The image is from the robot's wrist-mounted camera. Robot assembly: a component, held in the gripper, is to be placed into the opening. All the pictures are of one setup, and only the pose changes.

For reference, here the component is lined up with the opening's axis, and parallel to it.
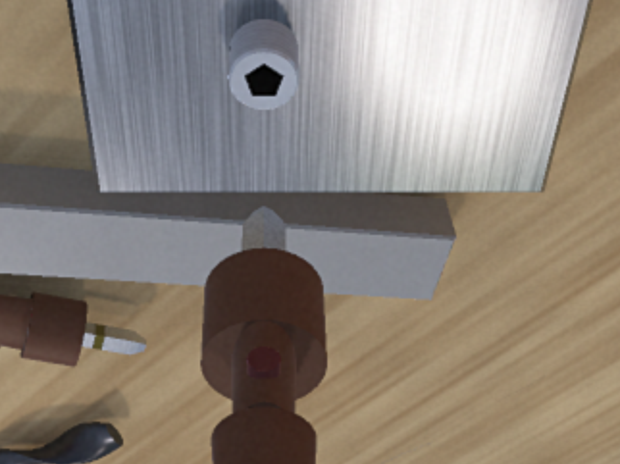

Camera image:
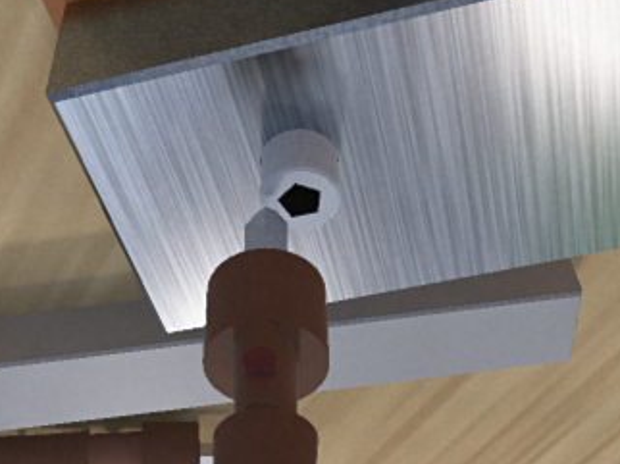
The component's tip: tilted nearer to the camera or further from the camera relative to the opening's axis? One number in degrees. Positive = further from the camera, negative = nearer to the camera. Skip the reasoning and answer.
0
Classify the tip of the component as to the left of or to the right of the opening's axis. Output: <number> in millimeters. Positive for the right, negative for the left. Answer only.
-4
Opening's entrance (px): (300, 200)
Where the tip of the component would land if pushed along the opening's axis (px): (266, 204)
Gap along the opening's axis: 2 mm

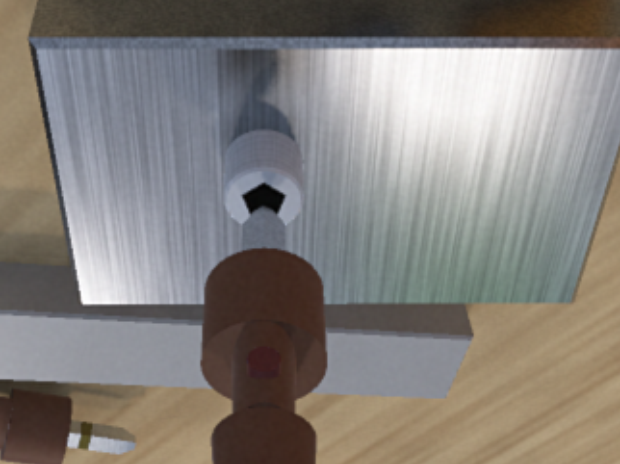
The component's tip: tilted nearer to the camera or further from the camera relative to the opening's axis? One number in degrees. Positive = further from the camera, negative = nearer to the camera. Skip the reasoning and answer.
0
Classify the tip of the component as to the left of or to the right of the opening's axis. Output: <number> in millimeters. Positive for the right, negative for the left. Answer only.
0
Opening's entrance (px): (263, 200)
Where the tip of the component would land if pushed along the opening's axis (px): (263, 200)
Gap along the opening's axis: 3 mm

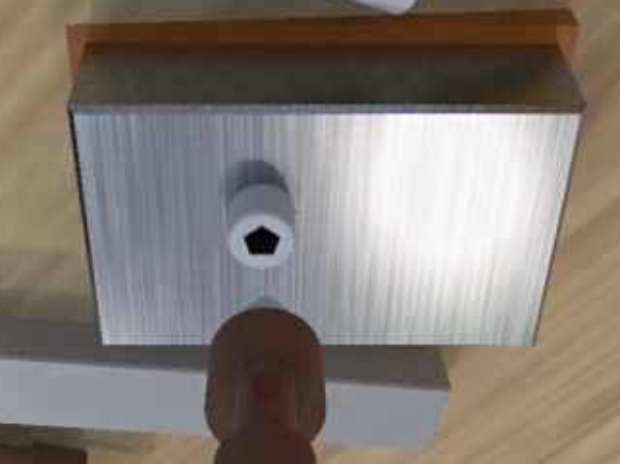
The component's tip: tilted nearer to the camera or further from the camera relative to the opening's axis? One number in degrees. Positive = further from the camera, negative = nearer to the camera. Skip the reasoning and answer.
+9
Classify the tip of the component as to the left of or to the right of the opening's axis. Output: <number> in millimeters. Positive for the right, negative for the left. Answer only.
+1
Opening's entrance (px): (261, 242)
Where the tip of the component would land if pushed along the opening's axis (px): (266, 222)
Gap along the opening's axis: 20 mm

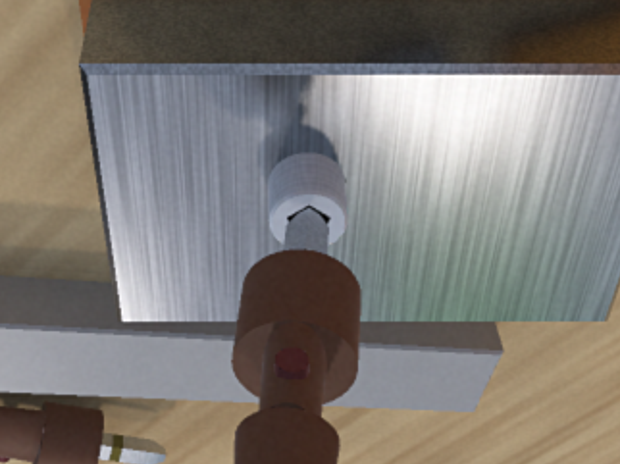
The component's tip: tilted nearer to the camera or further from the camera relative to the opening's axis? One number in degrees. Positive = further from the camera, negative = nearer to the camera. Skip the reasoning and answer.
0
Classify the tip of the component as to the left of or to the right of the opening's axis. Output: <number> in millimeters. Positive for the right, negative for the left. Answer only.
0
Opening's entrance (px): (308, 222)
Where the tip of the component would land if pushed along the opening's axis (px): (308, 205)
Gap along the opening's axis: 2 mm

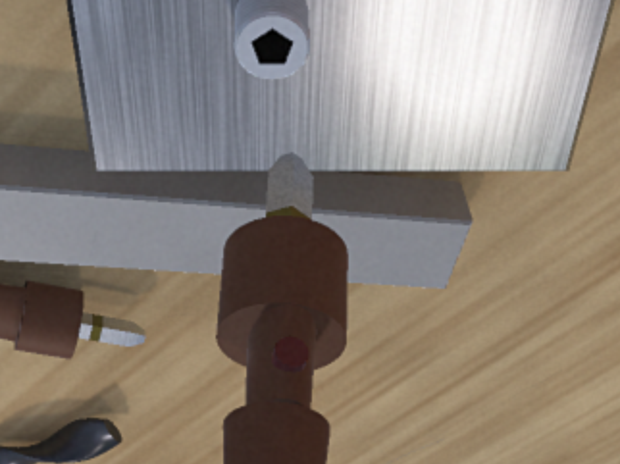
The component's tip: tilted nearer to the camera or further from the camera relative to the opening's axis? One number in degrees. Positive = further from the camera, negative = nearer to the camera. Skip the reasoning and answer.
-11
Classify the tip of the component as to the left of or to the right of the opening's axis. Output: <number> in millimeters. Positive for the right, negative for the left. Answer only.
+2
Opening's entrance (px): (272, 48)
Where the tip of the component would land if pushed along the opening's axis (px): (287, 47)
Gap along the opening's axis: 24 mm

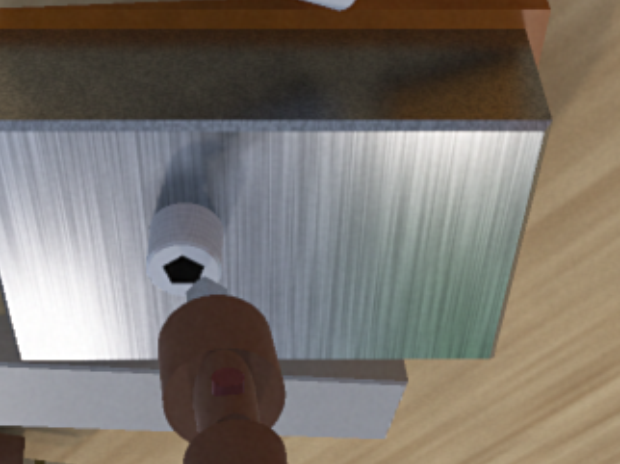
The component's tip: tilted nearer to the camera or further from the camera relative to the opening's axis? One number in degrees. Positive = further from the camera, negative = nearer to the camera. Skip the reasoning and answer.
+14
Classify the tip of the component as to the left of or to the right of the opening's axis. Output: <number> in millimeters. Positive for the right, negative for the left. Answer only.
+3
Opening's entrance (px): (183, 271)
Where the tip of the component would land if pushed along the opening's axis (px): (205, 270)
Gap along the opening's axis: 3 mm

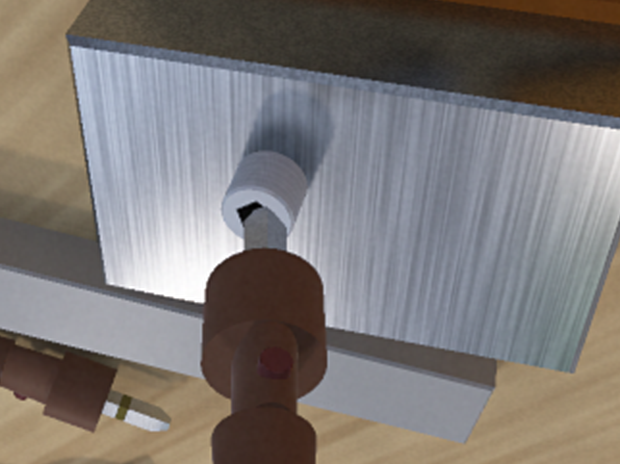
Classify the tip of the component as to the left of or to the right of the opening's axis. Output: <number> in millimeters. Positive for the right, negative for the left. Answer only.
+1
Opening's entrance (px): (256, 218)
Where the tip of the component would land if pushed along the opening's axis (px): (275, 185)
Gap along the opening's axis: 6 mm
